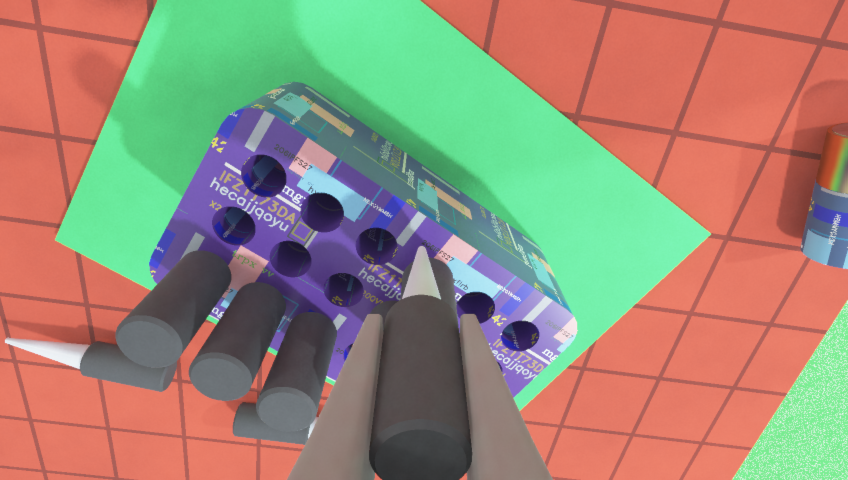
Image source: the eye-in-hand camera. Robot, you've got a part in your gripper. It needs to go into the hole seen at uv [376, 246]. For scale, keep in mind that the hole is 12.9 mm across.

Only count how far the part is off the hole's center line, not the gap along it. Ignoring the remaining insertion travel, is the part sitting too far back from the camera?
No.
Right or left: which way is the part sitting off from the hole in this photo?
right
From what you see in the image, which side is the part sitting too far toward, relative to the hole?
The right
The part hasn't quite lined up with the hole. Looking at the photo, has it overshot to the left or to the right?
It has overshot to the right.
